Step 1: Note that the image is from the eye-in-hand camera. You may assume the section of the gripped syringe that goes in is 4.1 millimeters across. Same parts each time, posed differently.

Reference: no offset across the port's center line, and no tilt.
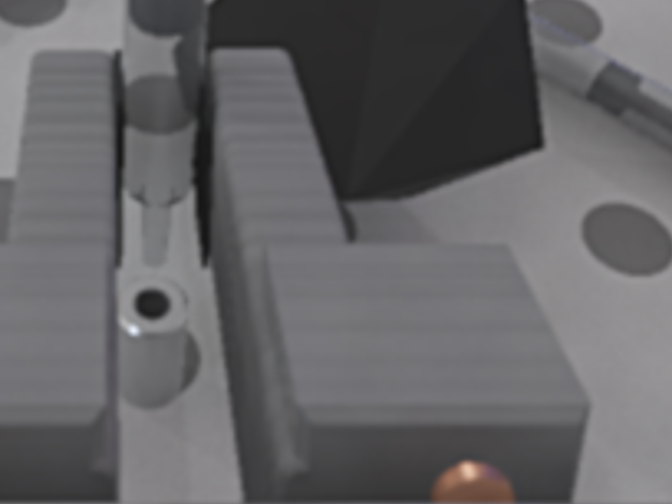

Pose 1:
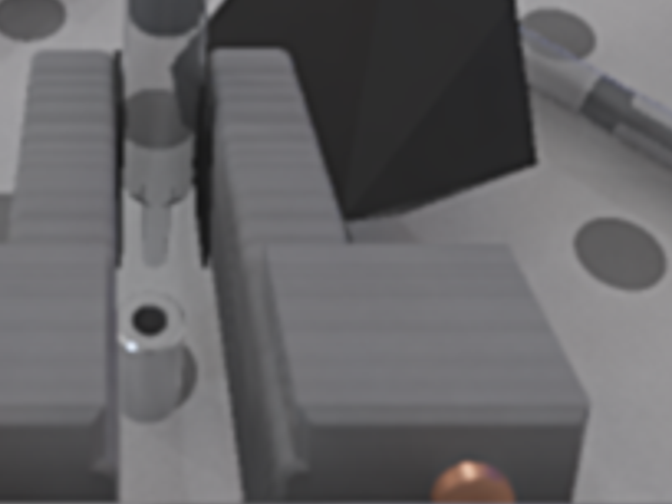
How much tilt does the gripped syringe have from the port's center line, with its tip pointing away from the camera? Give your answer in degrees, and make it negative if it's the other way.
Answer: 0
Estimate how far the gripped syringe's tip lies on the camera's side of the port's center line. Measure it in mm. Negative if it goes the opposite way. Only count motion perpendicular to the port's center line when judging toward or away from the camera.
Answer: -0.2

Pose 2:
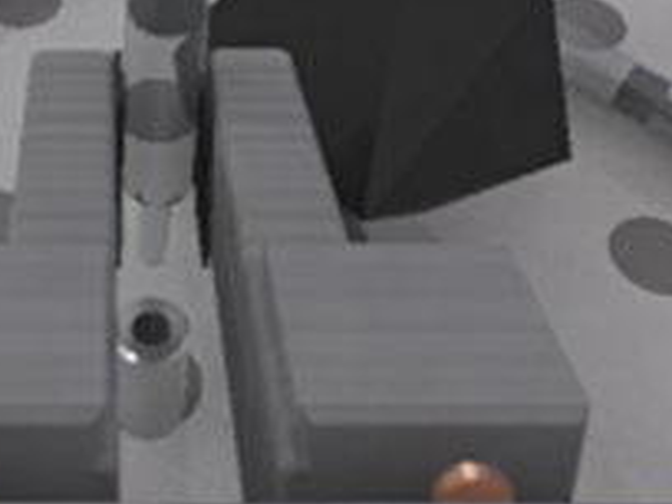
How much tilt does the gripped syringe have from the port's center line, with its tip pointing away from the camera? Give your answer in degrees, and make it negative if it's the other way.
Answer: 0
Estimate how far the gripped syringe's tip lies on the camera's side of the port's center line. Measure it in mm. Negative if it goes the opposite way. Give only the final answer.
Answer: -9.6

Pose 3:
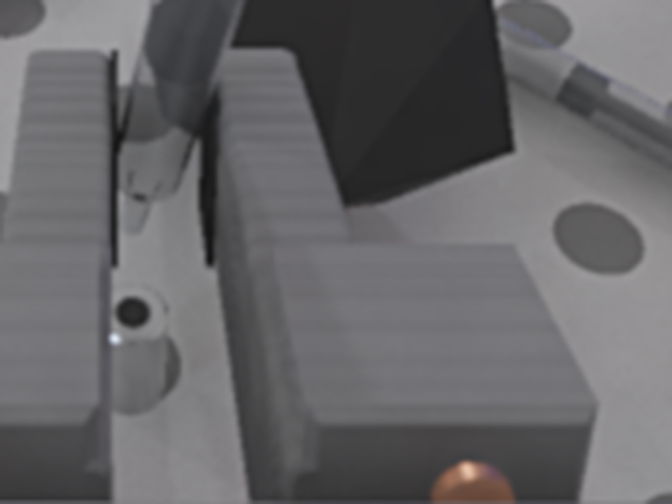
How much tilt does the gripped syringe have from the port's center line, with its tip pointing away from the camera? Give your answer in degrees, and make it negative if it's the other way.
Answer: 13
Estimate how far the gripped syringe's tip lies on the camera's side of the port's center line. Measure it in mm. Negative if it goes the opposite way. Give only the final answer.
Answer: -4.4

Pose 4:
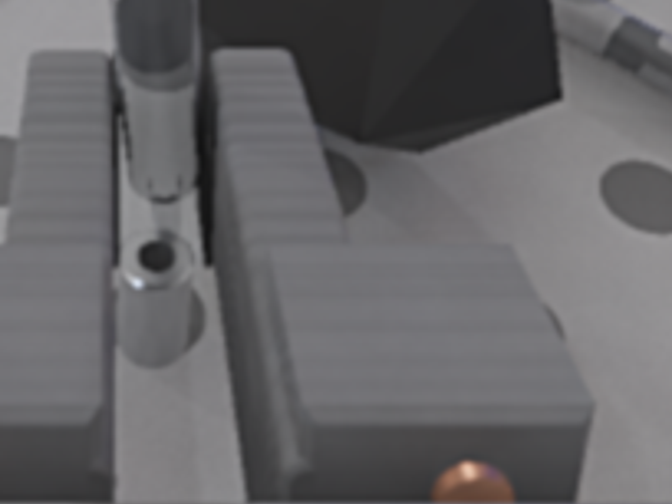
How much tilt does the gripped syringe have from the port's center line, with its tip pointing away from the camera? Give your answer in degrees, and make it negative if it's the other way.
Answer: 11
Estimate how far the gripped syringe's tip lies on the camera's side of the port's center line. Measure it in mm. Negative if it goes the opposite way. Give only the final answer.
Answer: -3.8

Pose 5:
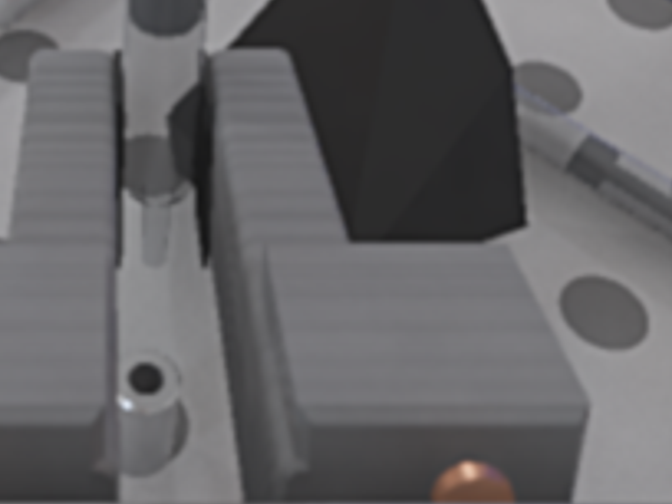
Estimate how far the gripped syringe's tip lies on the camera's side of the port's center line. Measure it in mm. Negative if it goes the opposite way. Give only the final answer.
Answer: -5.1

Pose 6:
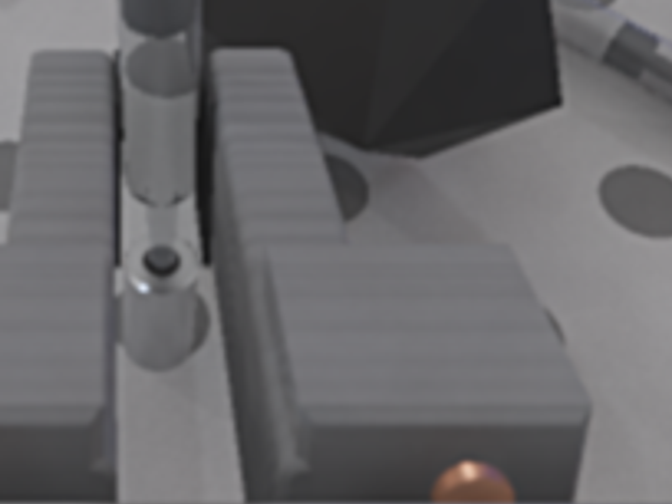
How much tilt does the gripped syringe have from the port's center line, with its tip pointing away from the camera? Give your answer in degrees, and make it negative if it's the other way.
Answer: 0
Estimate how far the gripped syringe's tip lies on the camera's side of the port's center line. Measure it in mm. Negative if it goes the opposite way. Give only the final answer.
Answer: 1.5

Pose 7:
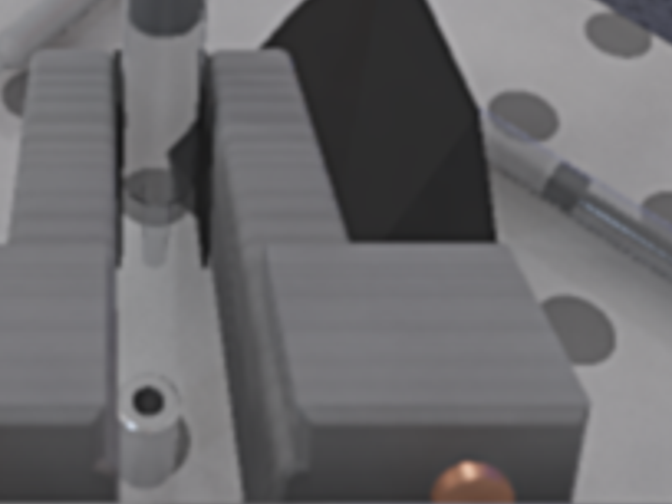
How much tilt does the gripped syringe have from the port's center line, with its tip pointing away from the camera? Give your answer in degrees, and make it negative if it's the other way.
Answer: -1
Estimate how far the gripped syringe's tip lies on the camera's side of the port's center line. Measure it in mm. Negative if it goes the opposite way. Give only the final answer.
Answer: 2.1
